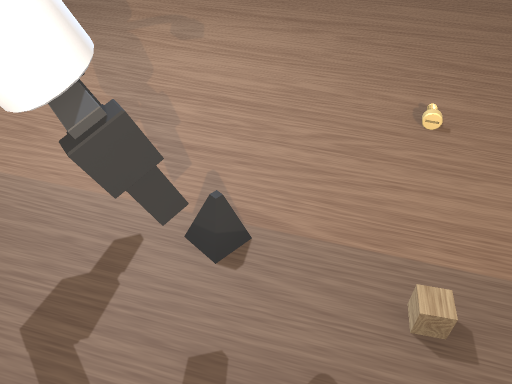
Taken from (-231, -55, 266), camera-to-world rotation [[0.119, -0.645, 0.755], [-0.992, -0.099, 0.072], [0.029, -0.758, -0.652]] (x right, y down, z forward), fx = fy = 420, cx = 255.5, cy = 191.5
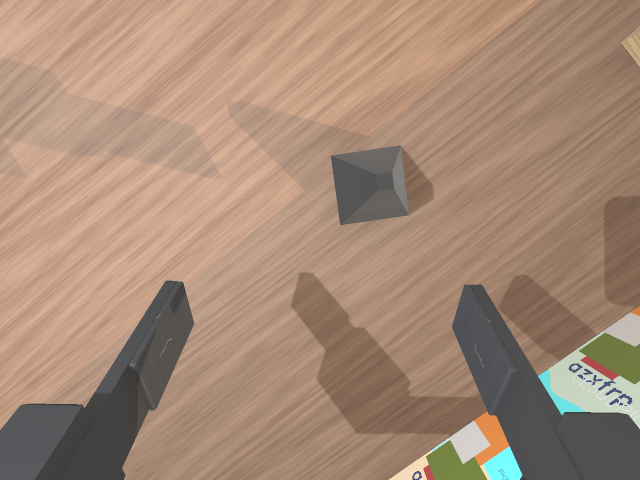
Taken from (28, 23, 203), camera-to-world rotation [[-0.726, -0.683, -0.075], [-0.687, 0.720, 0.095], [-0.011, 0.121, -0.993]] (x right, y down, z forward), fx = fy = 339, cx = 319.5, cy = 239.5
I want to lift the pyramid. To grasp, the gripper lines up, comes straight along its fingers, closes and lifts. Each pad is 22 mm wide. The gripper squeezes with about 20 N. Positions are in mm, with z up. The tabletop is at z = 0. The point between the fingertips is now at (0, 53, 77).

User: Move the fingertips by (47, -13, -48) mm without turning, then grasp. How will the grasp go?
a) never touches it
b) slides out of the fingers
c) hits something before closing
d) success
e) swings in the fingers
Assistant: c
